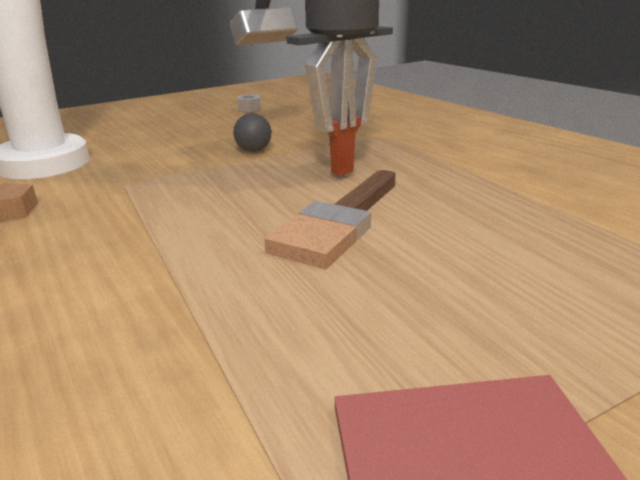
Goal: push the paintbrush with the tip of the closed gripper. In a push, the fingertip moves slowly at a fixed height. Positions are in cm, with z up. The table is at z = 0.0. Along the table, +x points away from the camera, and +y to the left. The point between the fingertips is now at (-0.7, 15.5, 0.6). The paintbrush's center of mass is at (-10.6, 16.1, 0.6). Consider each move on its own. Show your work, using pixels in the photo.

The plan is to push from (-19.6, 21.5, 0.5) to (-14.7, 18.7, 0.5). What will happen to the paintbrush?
Center of mass: (339, 216)
Path: (256, 281) to (303, 243)
Looking along the push, its line passes 0.3 cm left of the center of mass.
That leaves almost no lever to turn it.
Answer: It slides along with almost no turn.

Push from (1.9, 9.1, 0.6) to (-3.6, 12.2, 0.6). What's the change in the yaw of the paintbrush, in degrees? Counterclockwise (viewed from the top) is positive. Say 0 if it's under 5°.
Center of mass: (339, 216)
Path: (406, 161) to (380, 182)
The line of the push goes through the center of mass.
That leaves almost no lever to turn it.
Answer: 0

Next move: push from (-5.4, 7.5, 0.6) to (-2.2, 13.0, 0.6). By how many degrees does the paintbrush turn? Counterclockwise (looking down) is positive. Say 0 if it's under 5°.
Center of mass: (339, 216)
Path: (437, 189) to (369, 177)
Looking along the push, its line passes 8.8 cm right of the center of mass.
Pushing on the right turns it counterclockwise.
Answer: 17
